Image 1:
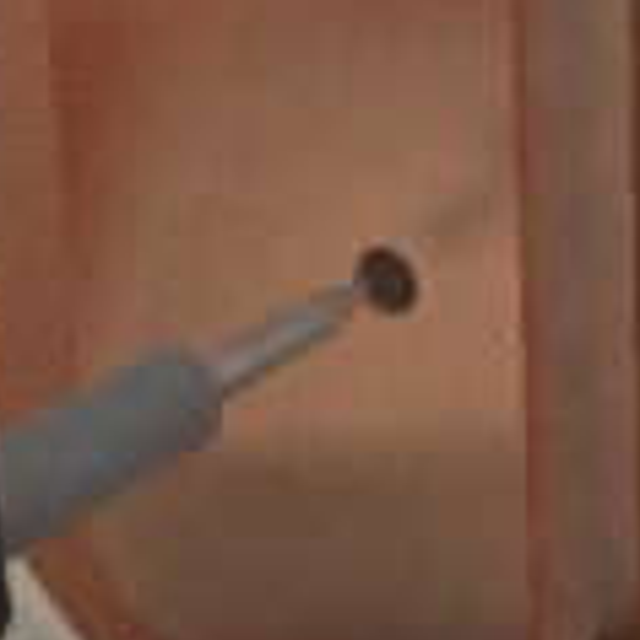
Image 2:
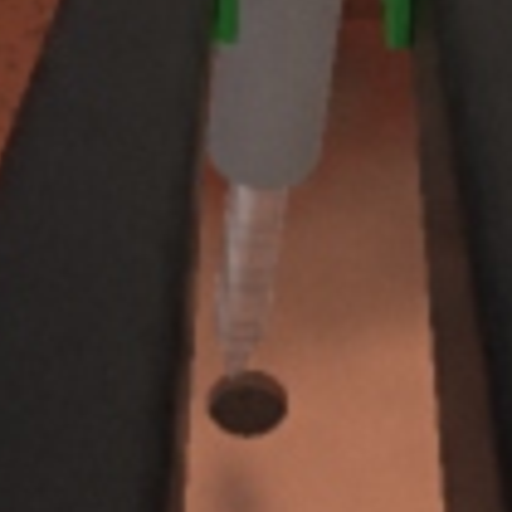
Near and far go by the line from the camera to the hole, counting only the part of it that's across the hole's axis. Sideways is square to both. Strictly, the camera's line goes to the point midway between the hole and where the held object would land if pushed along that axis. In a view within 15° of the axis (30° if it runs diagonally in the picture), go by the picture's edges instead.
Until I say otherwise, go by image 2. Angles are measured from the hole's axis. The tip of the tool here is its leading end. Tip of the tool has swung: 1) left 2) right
1

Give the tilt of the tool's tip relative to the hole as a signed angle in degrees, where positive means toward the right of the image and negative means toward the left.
-4°

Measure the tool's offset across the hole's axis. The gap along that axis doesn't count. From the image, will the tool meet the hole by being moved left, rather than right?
No

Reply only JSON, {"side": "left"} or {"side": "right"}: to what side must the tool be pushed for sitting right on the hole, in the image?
{"side": "right"}

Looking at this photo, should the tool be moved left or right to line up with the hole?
It should be moved right.

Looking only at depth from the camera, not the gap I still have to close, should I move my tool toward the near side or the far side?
Toward the far side.

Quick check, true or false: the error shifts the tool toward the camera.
True

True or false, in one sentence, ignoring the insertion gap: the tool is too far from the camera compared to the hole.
False, it is not too far from the camera.
